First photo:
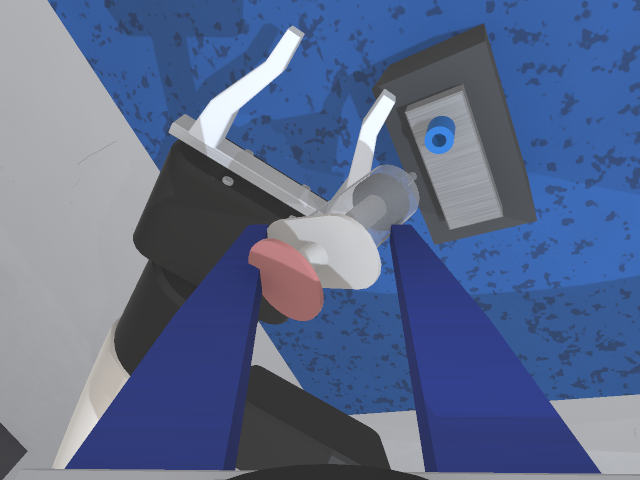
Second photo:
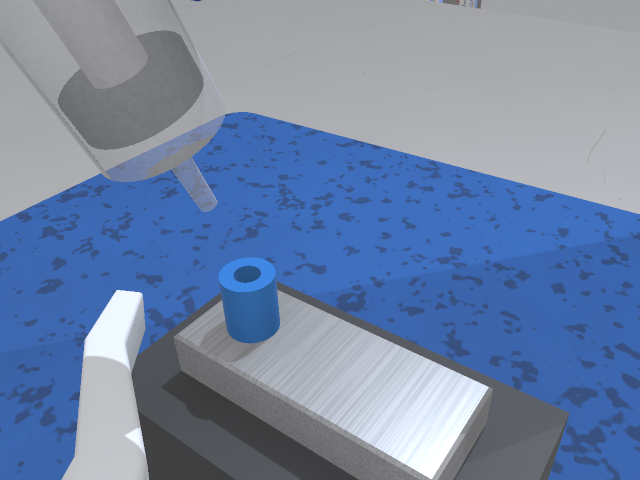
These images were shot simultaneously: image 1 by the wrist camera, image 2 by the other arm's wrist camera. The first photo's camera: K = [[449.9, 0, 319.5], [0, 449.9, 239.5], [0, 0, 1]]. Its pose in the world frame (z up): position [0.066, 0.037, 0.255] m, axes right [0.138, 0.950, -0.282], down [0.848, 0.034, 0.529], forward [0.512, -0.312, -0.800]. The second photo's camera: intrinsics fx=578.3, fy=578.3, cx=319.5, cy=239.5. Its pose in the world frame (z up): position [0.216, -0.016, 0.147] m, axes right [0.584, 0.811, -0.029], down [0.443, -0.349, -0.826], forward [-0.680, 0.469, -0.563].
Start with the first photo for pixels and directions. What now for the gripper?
Swing the held syringe's rear end 20° right and 5° toward the camera, pivoting on its tip. Shift the held syringe 0.65 cm right and 0.72 cm toward the camera. Then push it straight in.

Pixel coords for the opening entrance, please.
(439, 140)

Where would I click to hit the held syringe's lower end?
(413, 175)

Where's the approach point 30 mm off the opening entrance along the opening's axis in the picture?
(433, 170)

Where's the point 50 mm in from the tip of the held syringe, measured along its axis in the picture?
(335, 239)

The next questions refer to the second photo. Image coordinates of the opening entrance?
(247, 274)

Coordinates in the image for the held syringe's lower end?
(209, 205)

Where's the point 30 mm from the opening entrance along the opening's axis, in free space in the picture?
(229, 136)

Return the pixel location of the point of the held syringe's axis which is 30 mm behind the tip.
(106, 48)

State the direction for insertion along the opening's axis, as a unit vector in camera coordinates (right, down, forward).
[0.03, 0.83, 0.56]

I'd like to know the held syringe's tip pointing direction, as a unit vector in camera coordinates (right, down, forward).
[0.32, 0.65, 0.69]

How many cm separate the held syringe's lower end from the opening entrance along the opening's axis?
2.17 cm

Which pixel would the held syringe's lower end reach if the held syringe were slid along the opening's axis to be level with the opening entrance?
(224, 303)

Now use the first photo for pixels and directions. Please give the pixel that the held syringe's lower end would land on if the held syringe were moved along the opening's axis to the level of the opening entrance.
(419, 153)

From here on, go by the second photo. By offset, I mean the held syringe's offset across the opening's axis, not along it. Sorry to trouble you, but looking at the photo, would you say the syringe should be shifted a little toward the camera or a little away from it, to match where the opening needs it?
away

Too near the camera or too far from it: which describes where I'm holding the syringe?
Too near the camera.

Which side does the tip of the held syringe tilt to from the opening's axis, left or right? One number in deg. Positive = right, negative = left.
19
